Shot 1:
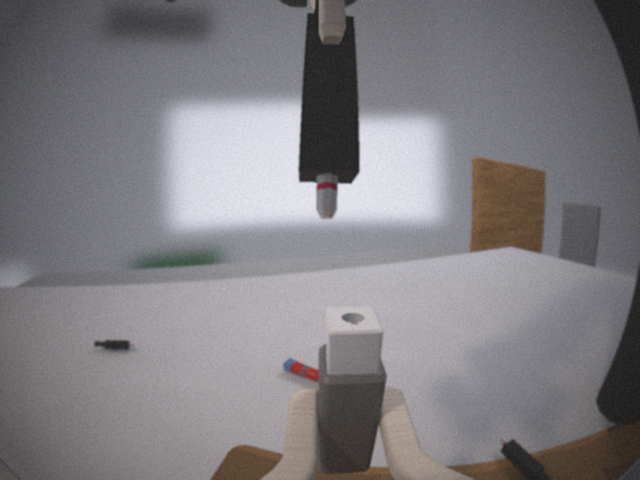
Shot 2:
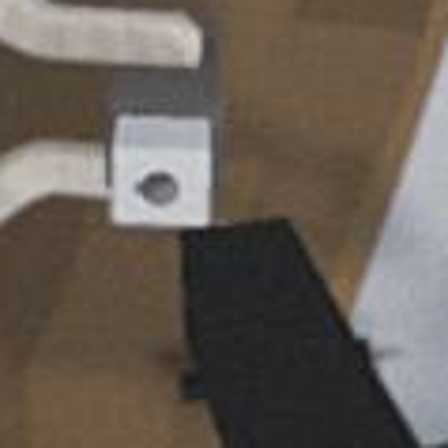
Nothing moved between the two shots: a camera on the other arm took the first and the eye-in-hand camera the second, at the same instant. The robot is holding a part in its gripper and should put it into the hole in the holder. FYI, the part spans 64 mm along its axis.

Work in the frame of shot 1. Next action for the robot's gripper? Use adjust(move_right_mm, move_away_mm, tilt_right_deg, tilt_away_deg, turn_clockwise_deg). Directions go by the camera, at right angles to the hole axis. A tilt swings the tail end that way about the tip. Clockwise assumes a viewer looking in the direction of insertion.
adjust(5.0, -5.0, 0, -12, 4)
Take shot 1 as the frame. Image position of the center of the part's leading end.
[326, 218]
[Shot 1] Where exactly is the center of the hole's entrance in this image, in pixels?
[353, 317]
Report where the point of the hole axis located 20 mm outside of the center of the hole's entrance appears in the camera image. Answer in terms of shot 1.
[356, 200]
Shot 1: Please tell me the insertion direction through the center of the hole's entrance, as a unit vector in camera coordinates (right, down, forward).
[0.00, 0.99, 0.16]
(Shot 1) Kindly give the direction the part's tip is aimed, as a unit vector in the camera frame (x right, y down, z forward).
[-0.02, 1.00, -0.04]
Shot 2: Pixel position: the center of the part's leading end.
[214, 231]
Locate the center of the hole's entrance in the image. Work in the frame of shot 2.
[160, 189]
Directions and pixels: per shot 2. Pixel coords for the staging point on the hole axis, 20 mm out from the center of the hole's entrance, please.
[151, 293]
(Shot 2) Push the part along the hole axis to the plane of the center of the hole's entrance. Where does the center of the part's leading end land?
[213, 151]
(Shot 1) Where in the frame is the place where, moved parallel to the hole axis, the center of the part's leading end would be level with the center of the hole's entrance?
[326, 305]
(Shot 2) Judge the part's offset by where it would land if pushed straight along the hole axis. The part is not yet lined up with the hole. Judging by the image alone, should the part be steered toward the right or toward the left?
Toward the left
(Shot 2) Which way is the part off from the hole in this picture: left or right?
right
